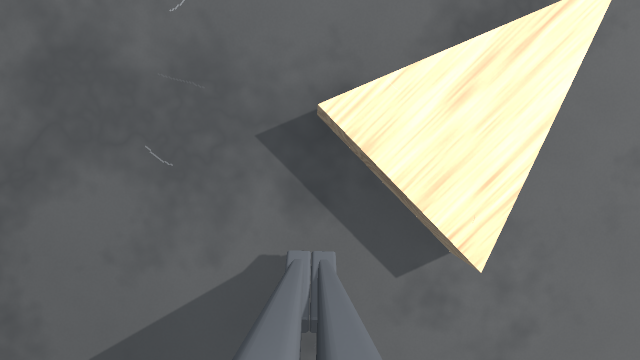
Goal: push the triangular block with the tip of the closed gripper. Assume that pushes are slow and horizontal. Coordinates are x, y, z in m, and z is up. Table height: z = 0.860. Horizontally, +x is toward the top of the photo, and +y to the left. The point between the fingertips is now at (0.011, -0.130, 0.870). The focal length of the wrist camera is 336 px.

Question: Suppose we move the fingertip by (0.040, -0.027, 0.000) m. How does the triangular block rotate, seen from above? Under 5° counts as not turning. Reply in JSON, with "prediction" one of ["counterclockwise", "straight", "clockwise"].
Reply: {"prediction": "clockwise"}

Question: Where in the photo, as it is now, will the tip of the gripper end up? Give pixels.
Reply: (389, 145)
